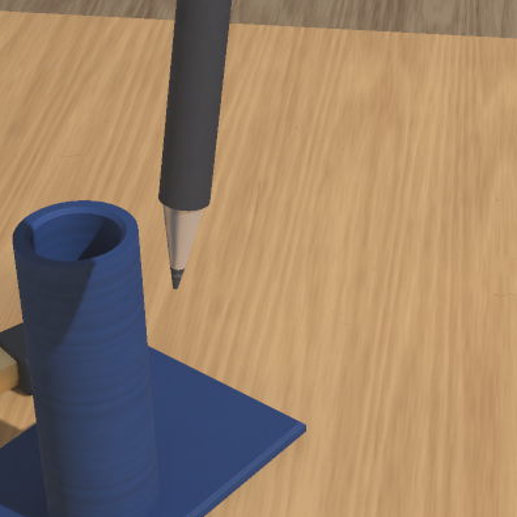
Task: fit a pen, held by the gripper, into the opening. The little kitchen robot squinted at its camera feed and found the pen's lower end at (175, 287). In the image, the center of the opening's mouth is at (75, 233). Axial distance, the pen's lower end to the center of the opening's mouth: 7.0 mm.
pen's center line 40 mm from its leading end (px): (198, 63)
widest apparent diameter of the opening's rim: 92 px
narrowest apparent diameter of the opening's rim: 48 px
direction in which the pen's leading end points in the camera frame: [-0.18, 0.89, 0.43]
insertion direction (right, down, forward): [-0.06, 0.85, 0.53]
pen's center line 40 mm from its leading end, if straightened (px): (160, 71)
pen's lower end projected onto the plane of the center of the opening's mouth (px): (177, 322)
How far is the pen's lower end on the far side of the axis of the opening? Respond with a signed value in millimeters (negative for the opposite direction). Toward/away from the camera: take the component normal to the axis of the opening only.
-30
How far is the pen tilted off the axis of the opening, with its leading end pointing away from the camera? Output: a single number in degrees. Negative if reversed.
-4
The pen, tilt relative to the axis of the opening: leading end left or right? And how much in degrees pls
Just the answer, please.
left, 8°
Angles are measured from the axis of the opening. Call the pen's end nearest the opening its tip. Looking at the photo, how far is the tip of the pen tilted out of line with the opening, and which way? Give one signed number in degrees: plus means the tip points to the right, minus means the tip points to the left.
-8°
